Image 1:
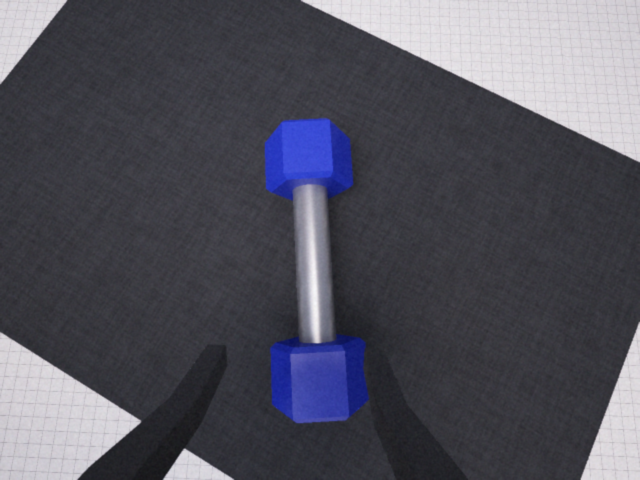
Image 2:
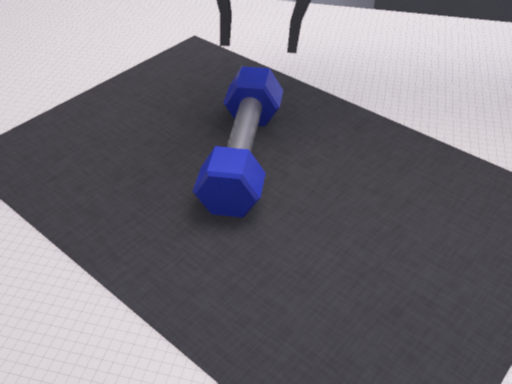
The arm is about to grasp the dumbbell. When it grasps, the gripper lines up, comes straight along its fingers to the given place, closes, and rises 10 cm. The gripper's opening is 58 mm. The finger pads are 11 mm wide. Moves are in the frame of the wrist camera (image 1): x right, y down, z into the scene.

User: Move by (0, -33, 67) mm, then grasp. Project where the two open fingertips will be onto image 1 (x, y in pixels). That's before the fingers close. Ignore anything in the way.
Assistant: (257, 265) and (348, 267)

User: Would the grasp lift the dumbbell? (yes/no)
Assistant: no
